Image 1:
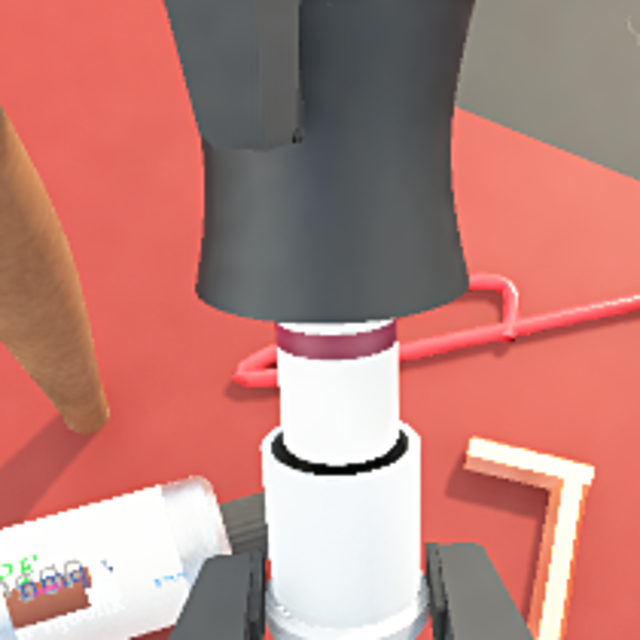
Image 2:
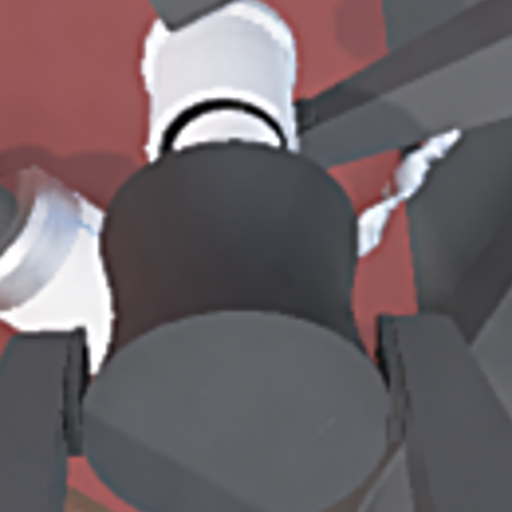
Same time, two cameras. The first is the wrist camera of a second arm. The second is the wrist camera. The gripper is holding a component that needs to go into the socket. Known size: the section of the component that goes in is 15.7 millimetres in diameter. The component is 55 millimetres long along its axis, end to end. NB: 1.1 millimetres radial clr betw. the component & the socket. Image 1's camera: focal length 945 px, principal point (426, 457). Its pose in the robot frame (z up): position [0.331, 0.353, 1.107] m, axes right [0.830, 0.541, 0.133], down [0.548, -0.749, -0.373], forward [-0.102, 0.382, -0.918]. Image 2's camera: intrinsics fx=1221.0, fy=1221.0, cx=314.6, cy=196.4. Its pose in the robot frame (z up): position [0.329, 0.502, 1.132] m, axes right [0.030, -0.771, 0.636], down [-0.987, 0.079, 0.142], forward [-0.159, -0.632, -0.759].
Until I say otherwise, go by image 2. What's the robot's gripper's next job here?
It's lined up and straight, so guide it straight in.
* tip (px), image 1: (341, 439)
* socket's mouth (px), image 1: (340, 443)
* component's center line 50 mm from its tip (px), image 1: (323, 44)
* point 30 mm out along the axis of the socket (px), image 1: (331, 227)
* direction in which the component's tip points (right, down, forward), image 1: [0.00, 0.89, 0.45]
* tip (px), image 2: (227, 154)
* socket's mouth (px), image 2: (223, 153)
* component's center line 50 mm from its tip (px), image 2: (236, 398)
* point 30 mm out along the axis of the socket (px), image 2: (227, 282)
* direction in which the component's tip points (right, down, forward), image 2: [-0.08, -0.58, 0.81]
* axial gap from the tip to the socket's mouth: 1.0 mm
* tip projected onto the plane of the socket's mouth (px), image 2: (227, 150)
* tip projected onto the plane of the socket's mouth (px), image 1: (341, 446)

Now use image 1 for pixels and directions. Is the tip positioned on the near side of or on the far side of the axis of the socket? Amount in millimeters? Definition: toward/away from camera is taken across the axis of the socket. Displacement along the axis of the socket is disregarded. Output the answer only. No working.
near side, 0.7 mm
